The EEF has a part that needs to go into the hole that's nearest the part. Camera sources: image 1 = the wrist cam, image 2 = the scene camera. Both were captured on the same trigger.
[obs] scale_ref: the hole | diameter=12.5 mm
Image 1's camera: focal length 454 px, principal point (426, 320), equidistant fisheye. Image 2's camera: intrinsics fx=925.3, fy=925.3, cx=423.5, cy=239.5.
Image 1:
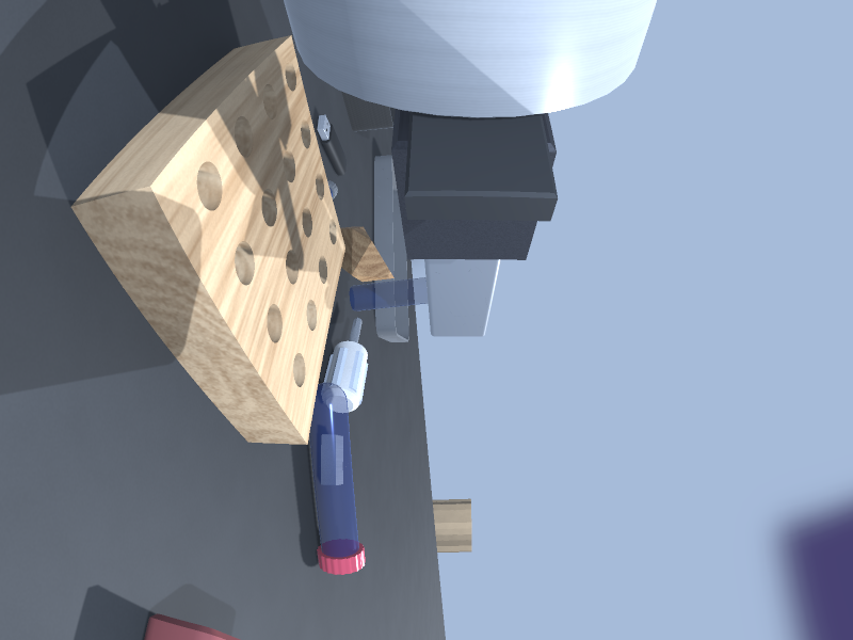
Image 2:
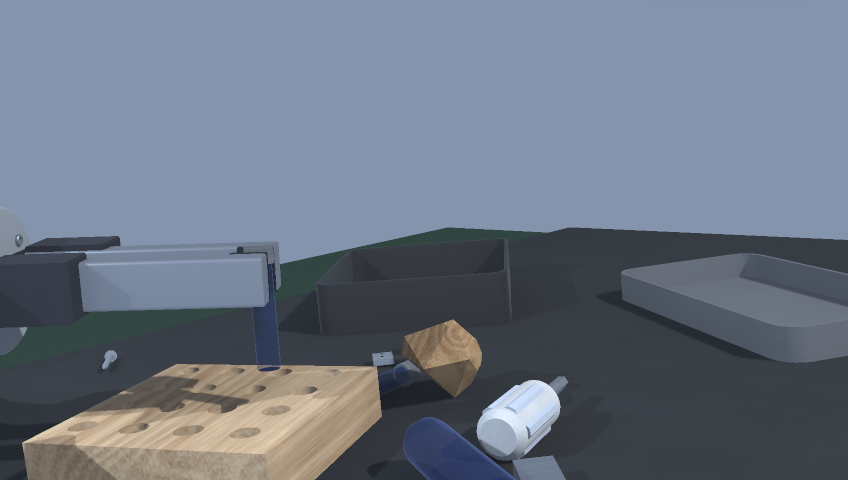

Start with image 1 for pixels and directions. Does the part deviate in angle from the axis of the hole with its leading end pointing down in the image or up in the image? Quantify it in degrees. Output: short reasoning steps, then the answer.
Leading end at (352, 298)
20 mm back along its center line: (402, 293)
If it were straight, that would be at (402, 295)
The difference has a component of 3.0 px up in the image
At about 2.6 px/mm, that's 3.0 / 2.6 = 1.2 mm
Its back end leans asin(1.2 / 20) = 3° that way, so its leading end points down in the image
=> Down, 3°

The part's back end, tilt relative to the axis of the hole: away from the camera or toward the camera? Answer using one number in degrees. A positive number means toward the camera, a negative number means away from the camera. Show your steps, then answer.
If it were straight, the part would be seen about 76° from end-on
It's seen about 78° from end-on
Its back end leans 78 - 76 = 2° away from the camera, so its leading end points toward the camera
=> -2
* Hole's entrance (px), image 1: (311, 315)
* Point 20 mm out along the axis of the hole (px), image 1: (360, 312)
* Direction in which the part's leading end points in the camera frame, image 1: [-0.99, 0.10, 0.04]
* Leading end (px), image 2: (269, 369)
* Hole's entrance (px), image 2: (276, 410)
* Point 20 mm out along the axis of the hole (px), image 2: (271, 365)
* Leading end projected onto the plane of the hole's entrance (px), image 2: (273, 406)
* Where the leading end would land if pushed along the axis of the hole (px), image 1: (311, 300)
